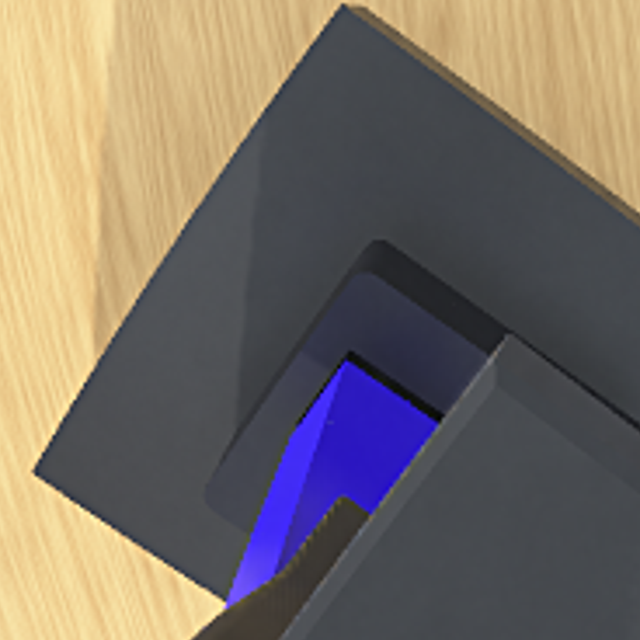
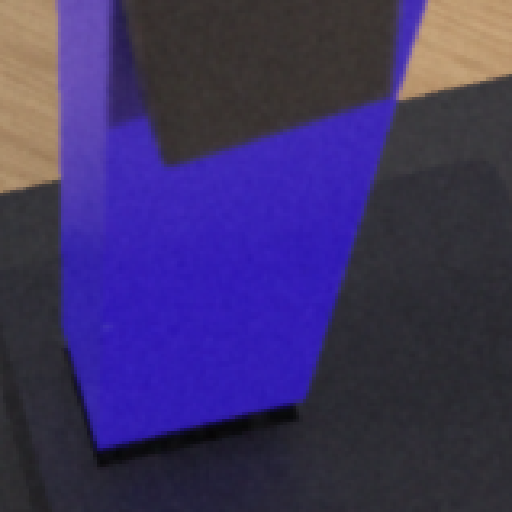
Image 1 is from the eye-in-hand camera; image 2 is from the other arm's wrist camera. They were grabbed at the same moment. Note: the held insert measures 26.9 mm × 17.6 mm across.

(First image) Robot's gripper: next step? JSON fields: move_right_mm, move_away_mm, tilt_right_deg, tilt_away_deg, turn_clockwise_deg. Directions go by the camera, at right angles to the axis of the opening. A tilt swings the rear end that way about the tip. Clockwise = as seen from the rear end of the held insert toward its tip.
{"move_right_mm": 0.1, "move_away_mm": 0.0, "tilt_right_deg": 0, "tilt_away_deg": 0, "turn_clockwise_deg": 0}
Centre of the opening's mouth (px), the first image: (383, 429)
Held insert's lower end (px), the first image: (380, 441)
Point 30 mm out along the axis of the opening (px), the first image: (371, 490)
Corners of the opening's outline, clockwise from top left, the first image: (350, 349), (471, 433), (415, 507), (295, 425)
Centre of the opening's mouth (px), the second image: (180, 383)
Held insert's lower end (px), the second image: (182, 363)
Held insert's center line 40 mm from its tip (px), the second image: (205, 192)
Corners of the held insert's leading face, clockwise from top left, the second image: (63, 327), (263, 280), (304, 399), (98, 449)
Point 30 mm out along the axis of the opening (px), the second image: (195, 267)
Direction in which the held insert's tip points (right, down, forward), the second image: [0.04, 0.35, 0.94]
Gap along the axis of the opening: 0.0062 m
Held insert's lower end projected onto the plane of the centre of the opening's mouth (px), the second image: (179, 384)
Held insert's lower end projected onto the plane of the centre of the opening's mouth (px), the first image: (382, 429)

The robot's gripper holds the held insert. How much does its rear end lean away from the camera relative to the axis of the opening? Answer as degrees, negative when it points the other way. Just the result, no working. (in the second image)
0

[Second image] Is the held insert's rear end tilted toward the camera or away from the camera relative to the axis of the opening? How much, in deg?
0°
